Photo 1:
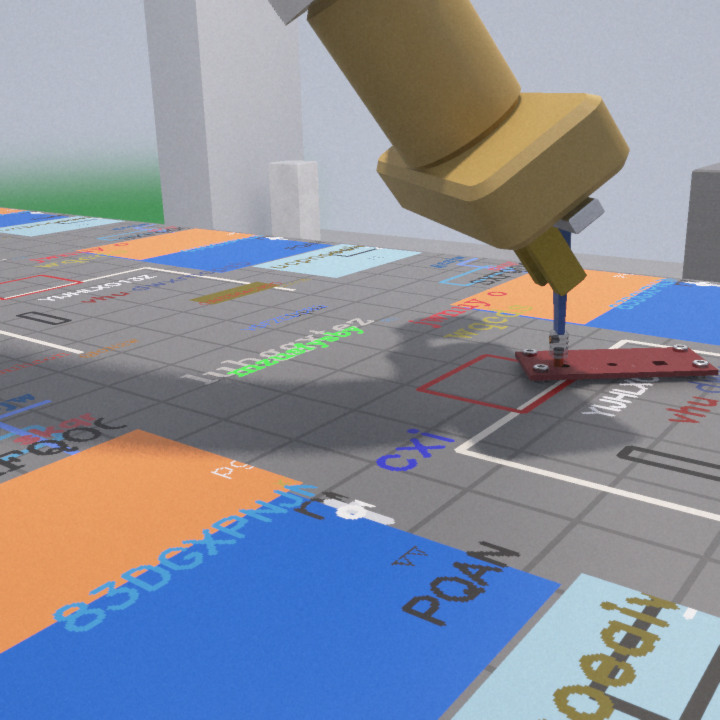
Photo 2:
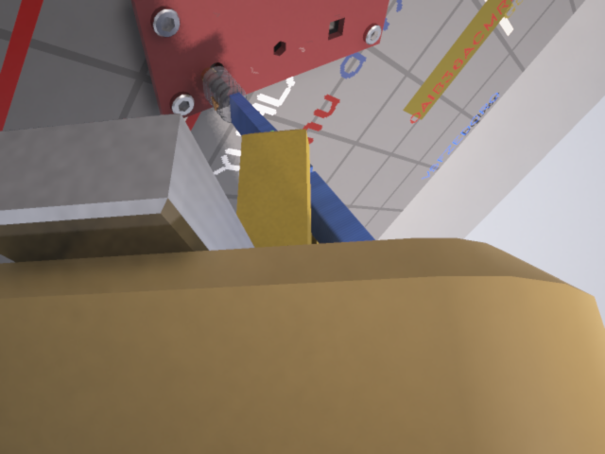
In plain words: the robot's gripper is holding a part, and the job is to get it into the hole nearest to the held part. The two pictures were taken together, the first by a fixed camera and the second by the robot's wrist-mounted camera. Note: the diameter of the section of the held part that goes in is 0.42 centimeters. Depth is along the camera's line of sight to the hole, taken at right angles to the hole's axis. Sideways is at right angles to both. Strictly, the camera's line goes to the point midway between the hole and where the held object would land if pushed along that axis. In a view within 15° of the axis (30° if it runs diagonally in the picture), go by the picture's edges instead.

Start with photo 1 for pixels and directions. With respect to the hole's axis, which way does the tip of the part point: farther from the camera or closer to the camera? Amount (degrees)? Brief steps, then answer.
Tip at (558, 365)
30 mm back along its center line: (559, 297)
If it were straight, that would be at (561, 296)
The difference has a component of 0.4 px closer to the camera
At about 0.56 px/mm, that's 0.4 / 0.56 = 0.7 mm
Its tail end leans asin(0.7 / 30) = 1° that way, so its tip points farther from the camera
Final answer: 1 degree farther
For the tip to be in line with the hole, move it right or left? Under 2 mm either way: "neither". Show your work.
Tip at (558, 365), hole at (564, 365)
Gap along the axis ≈ 0.2 mm
Pushed straight in, it lands at (558, 366)
Its miss has a component of 6.1 px left
Scale that way ≈ 2.41 px/mm
Offset = 6.1 / 2.41 = 2.5 mm
Final answer: right
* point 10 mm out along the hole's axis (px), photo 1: (565, 343)
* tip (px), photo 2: (207, 74)
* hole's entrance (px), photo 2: (216, 70)
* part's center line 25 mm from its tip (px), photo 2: (255, 132)
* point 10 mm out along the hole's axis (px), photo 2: (235, 91)
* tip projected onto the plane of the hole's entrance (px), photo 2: (207, 73)
